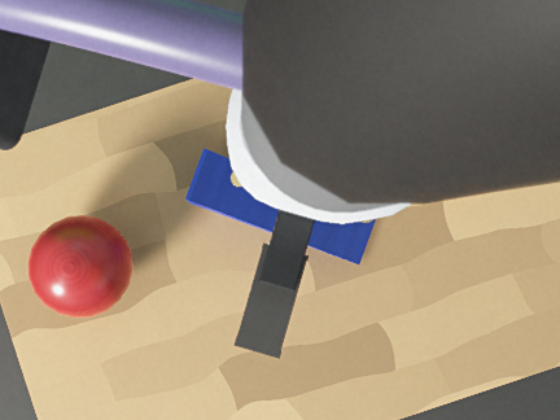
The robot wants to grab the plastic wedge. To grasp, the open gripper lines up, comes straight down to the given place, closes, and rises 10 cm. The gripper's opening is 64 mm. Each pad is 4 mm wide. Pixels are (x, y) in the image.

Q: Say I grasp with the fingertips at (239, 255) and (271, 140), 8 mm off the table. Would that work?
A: Yes
